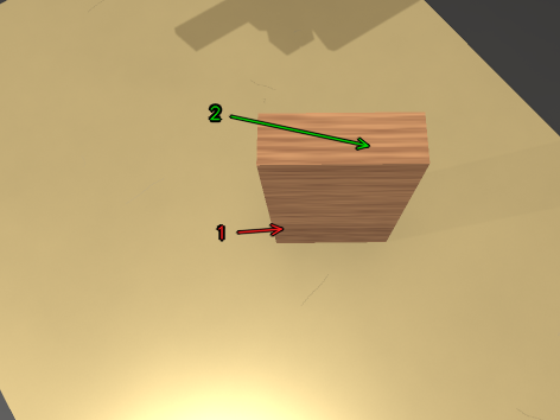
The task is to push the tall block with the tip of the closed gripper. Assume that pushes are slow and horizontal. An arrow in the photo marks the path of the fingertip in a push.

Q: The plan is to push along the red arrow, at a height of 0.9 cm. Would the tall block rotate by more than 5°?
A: No
